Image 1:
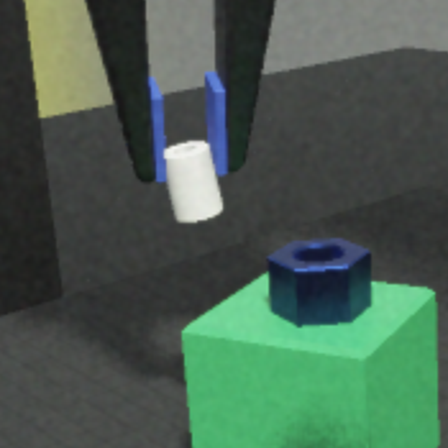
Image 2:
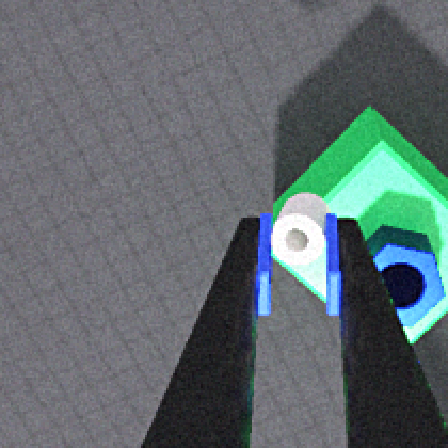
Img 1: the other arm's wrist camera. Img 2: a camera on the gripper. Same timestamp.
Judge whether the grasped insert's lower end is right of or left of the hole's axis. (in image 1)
Left

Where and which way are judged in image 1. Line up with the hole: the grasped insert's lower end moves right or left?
Right

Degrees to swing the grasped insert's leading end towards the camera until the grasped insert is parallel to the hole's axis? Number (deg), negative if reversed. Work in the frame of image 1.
2

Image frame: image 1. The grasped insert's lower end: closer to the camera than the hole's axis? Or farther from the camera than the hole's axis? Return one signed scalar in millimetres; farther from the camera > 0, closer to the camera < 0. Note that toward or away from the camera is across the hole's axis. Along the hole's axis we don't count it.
14

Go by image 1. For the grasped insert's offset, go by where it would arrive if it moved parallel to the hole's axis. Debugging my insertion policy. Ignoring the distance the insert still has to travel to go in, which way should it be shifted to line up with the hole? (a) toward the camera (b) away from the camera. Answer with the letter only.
a

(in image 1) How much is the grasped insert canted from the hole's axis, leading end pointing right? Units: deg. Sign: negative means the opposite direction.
8

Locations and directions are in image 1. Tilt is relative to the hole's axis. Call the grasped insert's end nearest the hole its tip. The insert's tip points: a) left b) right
b
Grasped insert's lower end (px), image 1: (199, 212)
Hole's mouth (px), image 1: (318, 252)
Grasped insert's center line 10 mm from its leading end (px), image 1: (189, 170)
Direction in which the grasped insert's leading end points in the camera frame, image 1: [0.18, 0.92, 0.34]
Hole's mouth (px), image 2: (399, 286)
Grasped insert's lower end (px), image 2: (306, 216)
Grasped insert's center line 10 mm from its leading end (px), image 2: (299, 232)
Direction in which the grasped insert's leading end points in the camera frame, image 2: [0.14, -0.32, 0.94]
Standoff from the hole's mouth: 7 mm
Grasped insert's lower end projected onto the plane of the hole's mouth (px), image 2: (306, 207)
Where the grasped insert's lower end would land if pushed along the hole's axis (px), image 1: (201, 241)

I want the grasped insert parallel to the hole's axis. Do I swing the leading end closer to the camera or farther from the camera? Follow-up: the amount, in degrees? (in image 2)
Closer, 2°

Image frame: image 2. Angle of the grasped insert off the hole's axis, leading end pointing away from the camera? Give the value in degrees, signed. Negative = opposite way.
2
